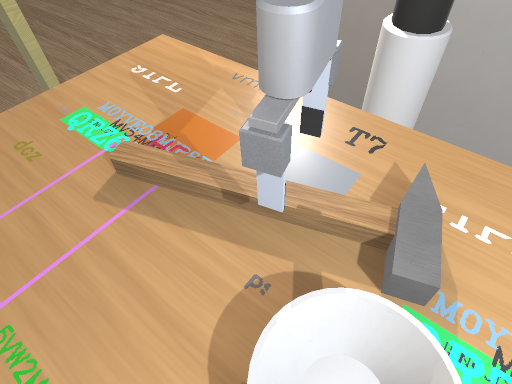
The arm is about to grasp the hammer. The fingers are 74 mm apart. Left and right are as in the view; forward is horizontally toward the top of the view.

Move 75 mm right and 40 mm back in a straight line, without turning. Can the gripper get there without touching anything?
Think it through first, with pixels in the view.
Path of the gripper's tip: [292, 166] to [417, 208]
Height above the table: 52 mm to 52 mm
Nothing is in the way.
Answer: Yes
